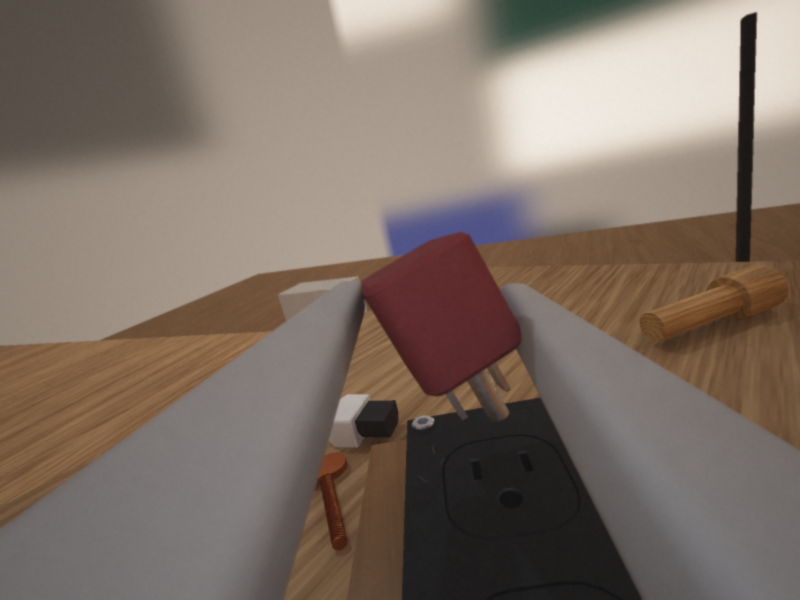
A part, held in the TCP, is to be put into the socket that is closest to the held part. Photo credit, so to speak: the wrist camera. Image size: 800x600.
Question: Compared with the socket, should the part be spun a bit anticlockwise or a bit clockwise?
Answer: clockwise

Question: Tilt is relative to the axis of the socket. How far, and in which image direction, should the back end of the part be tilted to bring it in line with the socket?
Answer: 19° to the right

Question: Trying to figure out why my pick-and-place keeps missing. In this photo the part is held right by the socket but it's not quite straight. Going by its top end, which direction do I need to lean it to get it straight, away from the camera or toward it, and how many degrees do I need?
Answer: Toward the camera, 4°

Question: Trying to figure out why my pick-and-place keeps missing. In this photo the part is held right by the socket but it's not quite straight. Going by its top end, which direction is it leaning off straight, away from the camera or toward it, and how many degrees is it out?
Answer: Away from the camera, 4°

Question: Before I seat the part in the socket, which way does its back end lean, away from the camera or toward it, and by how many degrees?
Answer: Away from the camera, by 4 degrees.

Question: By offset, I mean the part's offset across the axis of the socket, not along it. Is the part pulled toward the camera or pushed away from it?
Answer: pushed

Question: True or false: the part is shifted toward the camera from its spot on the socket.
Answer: False

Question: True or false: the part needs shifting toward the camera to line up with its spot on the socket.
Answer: True
